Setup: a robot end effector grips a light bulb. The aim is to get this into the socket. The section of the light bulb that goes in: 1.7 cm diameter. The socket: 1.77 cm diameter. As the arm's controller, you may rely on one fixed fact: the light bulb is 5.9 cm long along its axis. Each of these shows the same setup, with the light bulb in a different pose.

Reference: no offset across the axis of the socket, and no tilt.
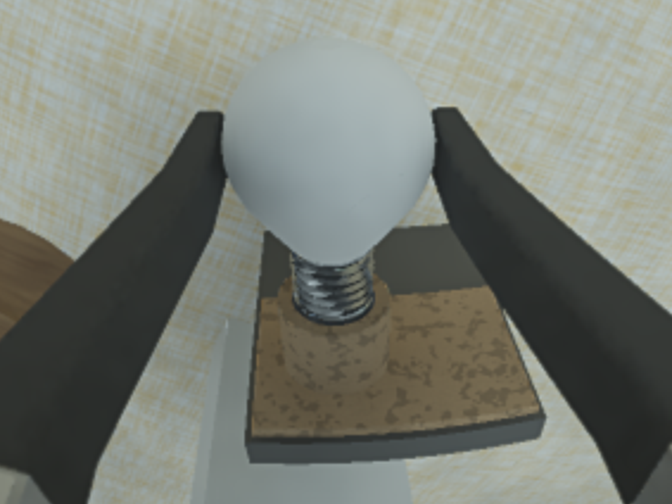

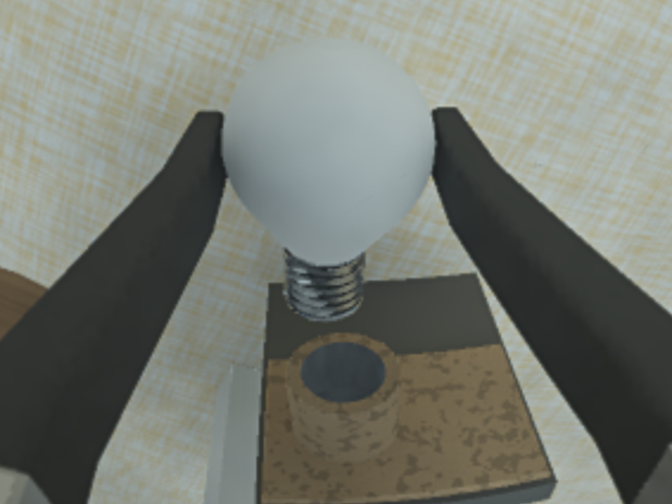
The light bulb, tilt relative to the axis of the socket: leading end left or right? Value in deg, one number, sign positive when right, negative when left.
-3
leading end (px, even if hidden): [323, 296]
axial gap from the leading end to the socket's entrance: 12.1 mm

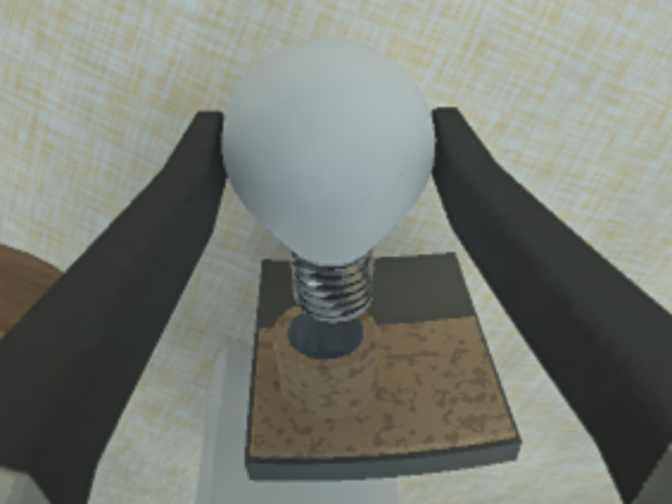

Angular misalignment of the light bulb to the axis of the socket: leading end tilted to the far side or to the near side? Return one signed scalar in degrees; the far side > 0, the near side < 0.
0

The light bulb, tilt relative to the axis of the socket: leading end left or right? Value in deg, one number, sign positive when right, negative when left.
0
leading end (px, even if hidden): [333, 296]
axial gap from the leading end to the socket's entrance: 15.3 mm

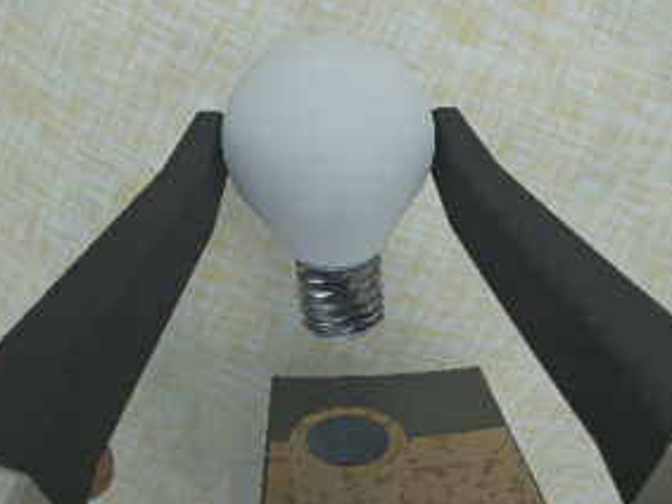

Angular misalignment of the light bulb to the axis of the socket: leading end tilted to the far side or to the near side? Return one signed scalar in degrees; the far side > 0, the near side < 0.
0

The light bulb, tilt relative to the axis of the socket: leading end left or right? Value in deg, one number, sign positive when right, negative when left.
4
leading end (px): [343, 320]
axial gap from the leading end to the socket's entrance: 29.0 mm

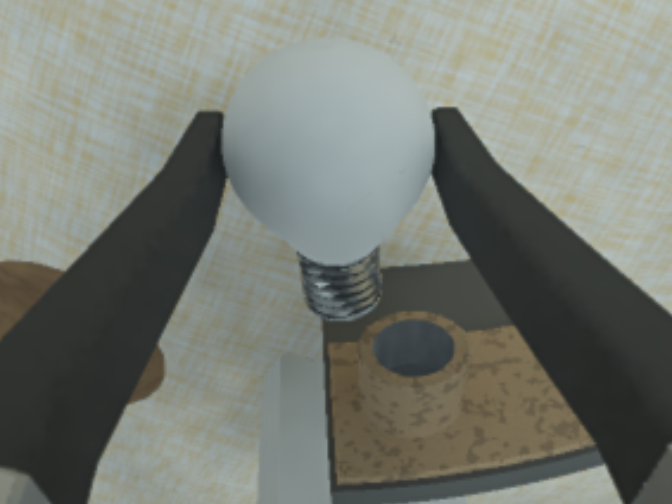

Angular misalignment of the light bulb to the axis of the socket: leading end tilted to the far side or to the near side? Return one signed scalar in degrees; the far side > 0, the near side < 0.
0

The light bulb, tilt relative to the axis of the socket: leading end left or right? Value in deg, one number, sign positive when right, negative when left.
2
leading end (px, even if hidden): [342, 296]
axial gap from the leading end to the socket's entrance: 11.1 mm

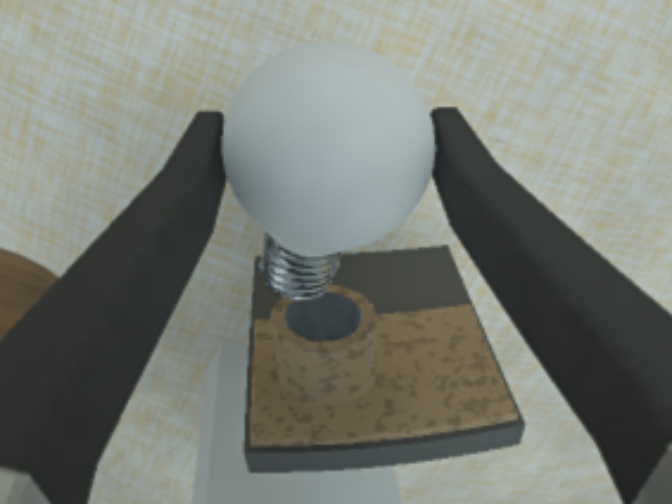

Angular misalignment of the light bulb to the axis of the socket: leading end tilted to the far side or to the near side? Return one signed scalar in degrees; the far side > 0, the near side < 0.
14

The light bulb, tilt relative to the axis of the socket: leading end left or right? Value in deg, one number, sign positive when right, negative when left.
-11
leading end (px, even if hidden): [296, 272]
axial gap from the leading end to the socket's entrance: 12.2 mm

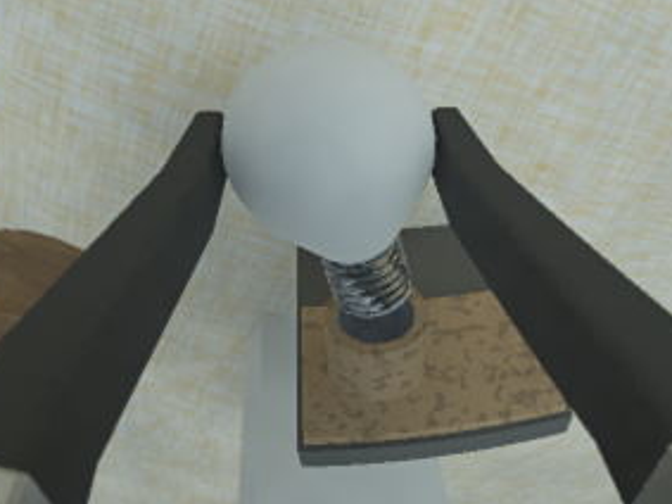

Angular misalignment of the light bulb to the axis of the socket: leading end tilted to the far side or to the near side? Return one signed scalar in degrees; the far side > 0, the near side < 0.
-3

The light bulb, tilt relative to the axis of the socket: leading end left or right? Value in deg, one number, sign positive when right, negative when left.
11
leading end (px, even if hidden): [374, 291]
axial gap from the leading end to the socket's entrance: 10.5 mm

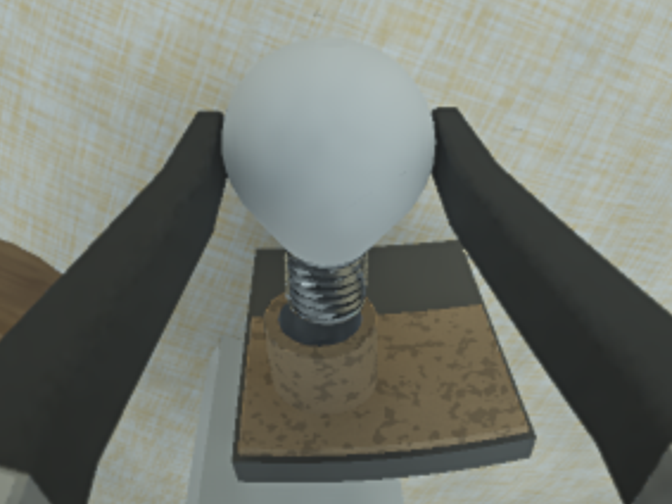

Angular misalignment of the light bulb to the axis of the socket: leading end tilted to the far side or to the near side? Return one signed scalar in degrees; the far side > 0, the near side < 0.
0

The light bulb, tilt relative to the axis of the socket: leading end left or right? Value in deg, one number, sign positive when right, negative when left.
-3
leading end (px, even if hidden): [325, 299]
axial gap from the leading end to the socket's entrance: 3.9 mm
